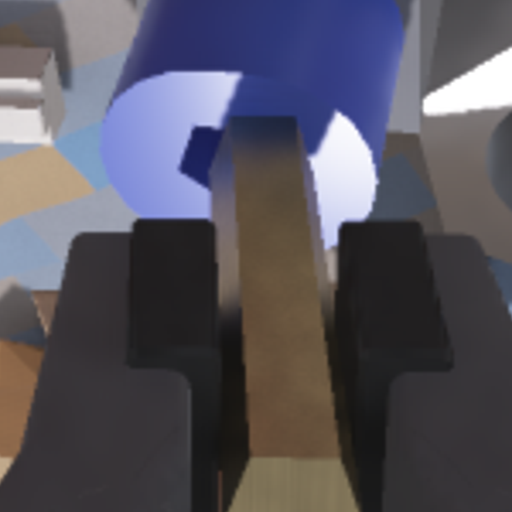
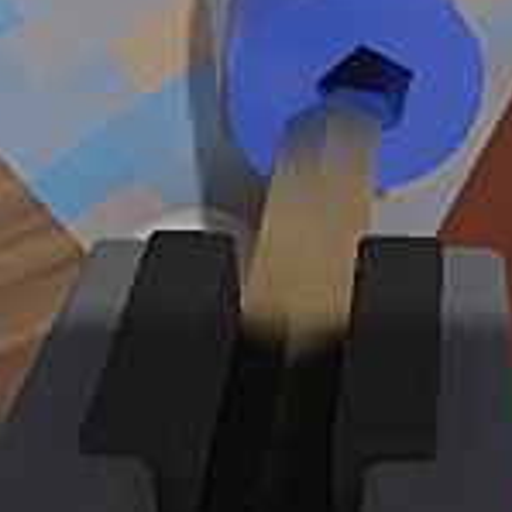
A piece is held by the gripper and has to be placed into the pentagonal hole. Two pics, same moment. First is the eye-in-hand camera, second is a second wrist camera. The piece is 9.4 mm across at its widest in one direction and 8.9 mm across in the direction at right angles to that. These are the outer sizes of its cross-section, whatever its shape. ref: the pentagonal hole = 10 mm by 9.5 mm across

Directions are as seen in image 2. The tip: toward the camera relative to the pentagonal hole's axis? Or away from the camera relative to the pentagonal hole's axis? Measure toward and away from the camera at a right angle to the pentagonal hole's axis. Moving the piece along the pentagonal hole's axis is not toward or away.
away
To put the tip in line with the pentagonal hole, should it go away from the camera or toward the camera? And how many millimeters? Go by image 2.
toward, 2.3 mm
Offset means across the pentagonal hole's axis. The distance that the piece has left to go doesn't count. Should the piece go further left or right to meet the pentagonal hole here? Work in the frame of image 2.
right
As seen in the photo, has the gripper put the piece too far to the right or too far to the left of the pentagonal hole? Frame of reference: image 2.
It has put it too far to the left.
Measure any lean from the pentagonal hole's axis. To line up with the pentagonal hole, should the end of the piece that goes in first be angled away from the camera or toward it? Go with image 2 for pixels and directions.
away
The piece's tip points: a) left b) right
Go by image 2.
b
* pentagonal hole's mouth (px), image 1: (229, 163)
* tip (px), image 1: (261, 156)
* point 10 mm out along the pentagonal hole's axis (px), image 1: (206, 242)
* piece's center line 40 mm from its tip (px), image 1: (287, 437)
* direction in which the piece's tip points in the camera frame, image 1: [0.00, -0.32, 0.95]
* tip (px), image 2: (334, 133)
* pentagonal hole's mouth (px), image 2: (365, 93)
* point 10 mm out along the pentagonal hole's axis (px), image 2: (379, 135)
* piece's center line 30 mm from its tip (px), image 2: (288, 400)
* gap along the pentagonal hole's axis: 1.8 mm
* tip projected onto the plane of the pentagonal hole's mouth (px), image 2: (332, 125)
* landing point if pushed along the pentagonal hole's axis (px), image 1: (265, 142)
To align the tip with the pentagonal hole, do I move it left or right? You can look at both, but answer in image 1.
left
